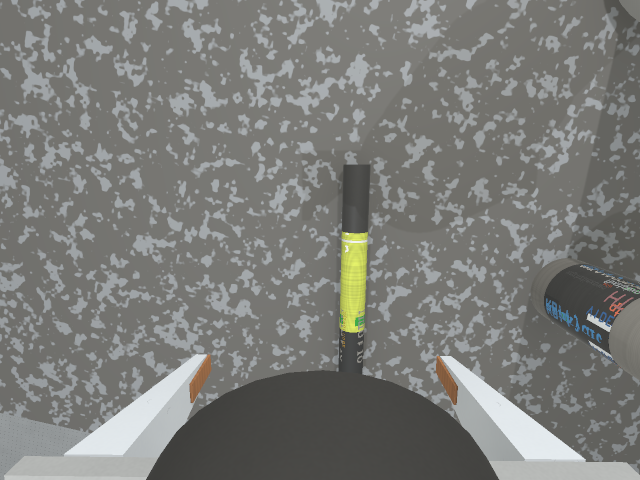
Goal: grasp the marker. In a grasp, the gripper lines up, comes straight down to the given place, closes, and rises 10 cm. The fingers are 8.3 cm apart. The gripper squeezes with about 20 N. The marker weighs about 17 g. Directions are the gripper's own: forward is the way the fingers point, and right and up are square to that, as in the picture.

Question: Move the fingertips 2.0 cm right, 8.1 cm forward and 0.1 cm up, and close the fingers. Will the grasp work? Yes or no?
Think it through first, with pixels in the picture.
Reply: Open fingertips: [287, 288] and [429, 289]
Their height above the table: 2.5 cm
Way in: clear.
Between the pads: nothing. They close 0.9 cm short of it.
Answer: No
